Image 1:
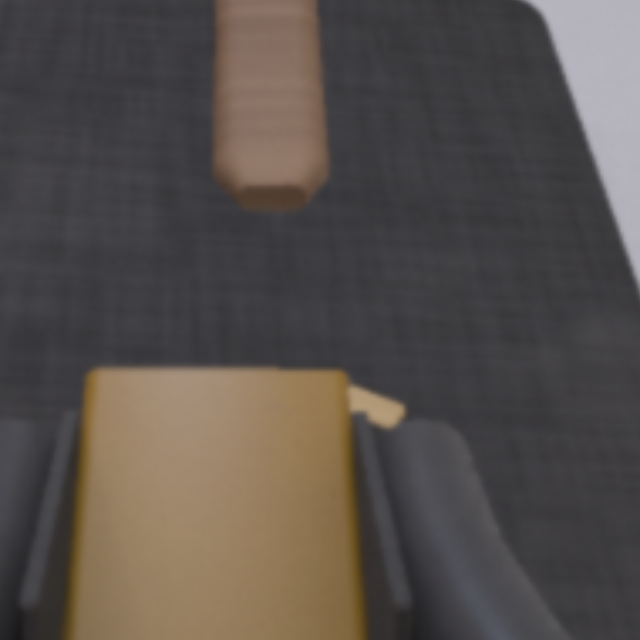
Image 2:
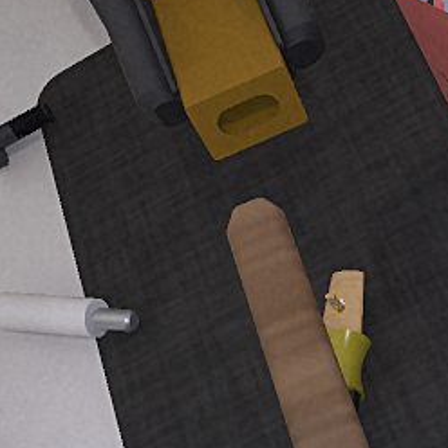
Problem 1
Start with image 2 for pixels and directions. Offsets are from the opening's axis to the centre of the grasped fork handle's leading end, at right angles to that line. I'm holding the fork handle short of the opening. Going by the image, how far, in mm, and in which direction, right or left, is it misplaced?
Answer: 5 mm, left
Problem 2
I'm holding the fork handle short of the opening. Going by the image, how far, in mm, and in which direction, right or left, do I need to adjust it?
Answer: 5 mm, right
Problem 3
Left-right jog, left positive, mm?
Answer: -5 mm
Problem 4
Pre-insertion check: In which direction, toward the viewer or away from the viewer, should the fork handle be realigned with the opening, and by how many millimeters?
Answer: Away from the viewer, 3 mm
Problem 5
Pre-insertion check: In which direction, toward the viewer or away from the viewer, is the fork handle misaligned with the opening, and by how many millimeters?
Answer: Toward the viewer, 3 mm
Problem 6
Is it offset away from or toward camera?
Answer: Toward
